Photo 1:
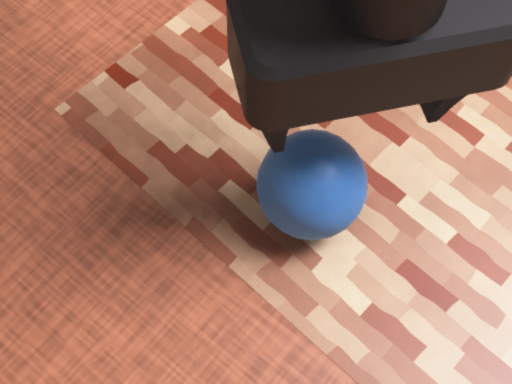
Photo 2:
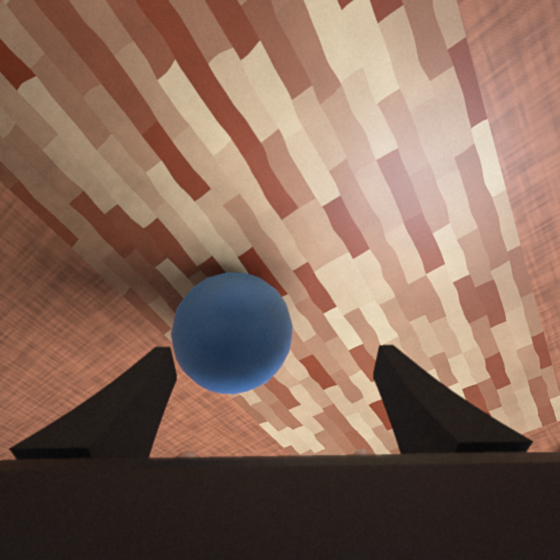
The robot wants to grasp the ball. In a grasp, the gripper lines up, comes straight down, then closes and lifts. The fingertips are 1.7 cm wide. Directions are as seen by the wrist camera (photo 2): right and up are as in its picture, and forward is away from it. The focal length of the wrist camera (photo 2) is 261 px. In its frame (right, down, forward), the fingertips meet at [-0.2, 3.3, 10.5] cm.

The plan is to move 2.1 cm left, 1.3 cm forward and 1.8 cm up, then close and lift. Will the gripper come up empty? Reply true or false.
true
